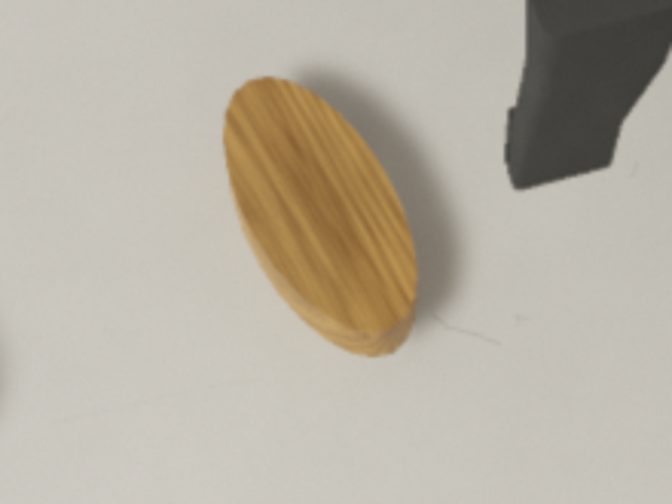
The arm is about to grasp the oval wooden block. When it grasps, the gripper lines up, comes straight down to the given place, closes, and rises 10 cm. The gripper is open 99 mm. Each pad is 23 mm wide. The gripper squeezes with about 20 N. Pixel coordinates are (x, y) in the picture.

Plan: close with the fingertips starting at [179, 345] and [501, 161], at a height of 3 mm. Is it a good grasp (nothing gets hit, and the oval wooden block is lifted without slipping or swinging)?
Yes
